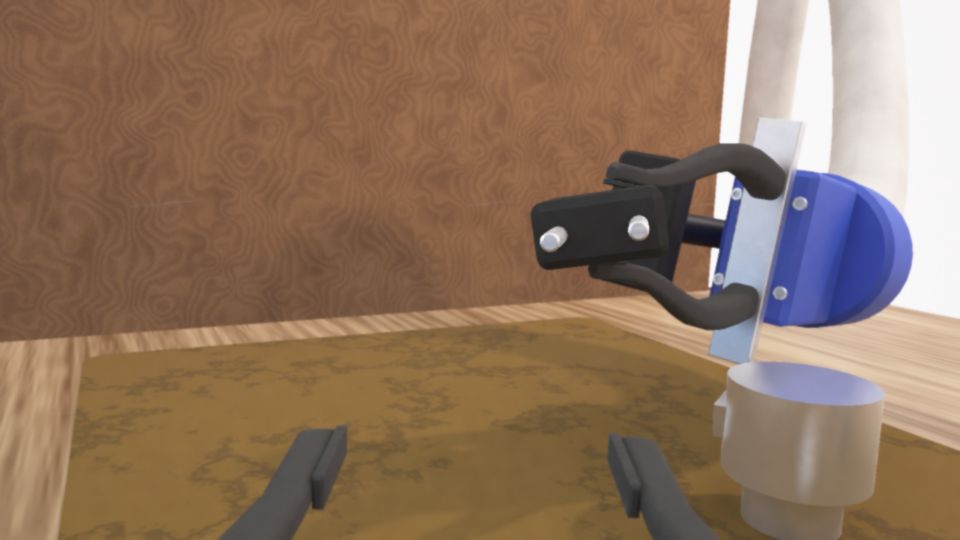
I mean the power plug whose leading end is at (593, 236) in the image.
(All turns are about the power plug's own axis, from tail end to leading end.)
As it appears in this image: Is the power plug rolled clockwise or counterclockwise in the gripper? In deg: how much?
counterclockwise, 18°
